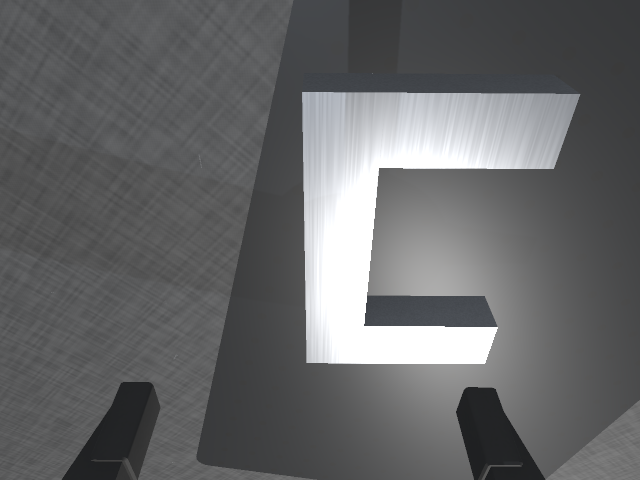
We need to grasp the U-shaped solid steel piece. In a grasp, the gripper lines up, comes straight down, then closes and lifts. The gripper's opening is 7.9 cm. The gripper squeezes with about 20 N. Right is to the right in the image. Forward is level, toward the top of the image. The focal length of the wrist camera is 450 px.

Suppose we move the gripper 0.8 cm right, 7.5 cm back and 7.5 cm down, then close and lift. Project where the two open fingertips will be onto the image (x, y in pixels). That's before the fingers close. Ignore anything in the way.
[251, 351] and [410, 354]

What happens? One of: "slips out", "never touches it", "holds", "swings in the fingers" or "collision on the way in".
never touches it

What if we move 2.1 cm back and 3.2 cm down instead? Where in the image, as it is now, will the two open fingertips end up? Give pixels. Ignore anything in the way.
[197, 350] and [425, 354]

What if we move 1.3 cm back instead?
[167, 422] and [450, 426]

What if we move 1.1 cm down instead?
[169, 360] and [449, 364]

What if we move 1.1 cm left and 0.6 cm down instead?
[121, 376] and [412, 381]

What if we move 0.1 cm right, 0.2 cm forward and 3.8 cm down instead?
[192, 289] and [433, 294]

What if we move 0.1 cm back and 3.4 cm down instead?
[189, 305] and [432, 310]
